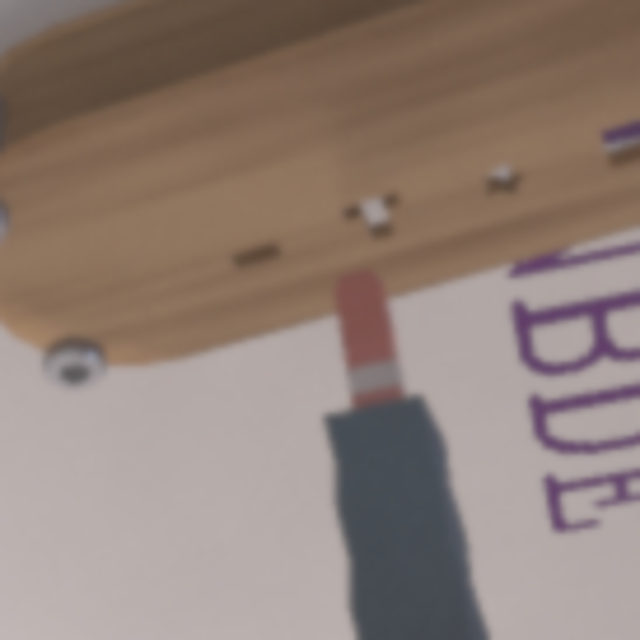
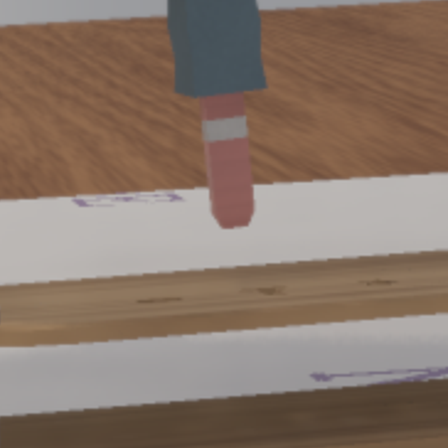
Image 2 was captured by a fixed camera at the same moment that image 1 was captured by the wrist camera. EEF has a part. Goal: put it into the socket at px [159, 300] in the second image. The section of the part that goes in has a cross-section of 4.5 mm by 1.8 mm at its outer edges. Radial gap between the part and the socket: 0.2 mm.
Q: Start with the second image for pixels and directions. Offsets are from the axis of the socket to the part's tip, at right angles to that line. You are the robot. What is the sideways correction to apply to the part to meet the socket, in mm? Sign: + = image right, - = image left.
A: -8.6 mm

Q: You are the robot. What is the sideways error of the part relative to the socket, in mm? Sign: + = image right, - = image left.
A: +8.6 mm

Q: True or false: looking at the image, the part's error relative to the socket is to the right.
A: True

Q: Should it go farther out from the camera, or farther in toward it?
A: Farther in toward the camera, 4.4 mm.

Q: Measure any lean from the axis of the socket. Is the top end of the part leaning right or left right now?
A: Left

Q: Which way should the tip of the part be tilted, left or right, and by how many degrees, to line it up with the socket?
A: Left, 3 degrees
